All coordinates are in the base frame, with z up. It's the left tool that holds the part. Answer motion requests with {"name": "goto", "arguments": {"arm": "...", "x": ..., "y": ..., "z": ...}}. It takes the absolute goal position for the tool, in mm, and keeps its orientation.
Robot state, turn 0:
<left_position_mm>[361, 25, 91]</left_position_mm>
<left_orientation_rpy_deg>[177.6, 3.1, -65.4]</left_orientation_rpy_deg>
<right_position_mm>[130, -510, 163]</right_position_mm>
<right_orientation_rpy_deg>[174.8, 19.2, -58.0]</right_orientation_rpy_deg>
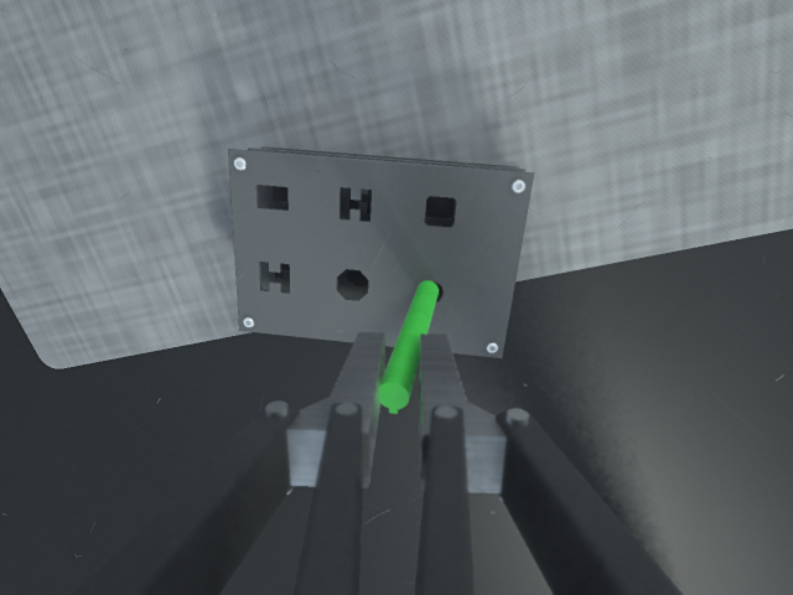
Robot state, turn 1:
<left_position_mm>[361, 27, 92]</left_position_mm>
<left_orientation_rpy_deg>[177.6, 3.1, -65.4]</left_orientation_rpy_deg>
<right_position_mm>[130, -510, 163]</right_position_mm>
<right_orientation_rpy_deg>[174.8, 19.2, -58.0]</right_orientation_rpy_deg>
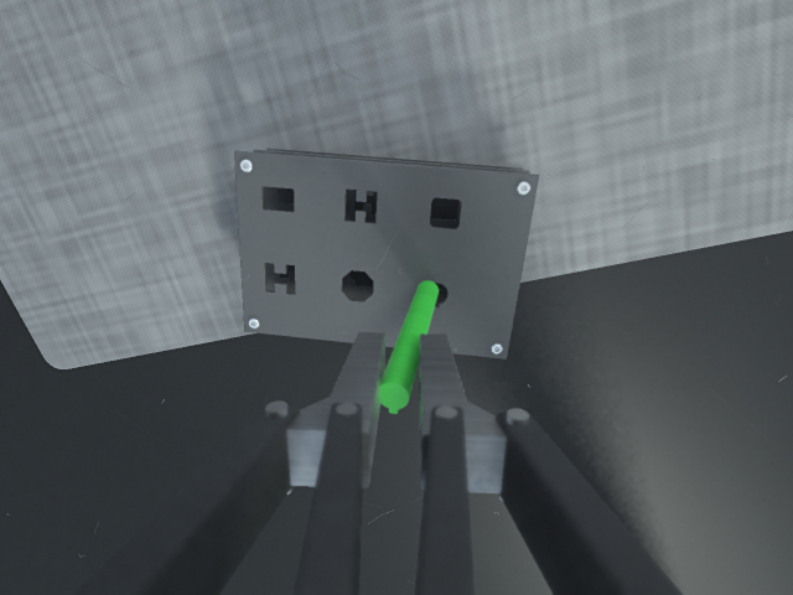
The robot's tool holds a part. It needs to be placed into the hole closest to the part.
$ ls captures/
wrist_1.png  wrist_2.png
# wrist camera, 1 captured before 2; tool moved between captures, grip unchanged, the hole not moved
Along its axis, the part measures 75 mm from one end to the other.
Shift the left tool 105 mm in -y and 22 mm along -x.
{"name": "goto", "arguments": {"arm": "left", "x": 339, "y": -78, "z": 92}}
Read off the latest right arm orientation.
[174.8, 19.2, -58.0]
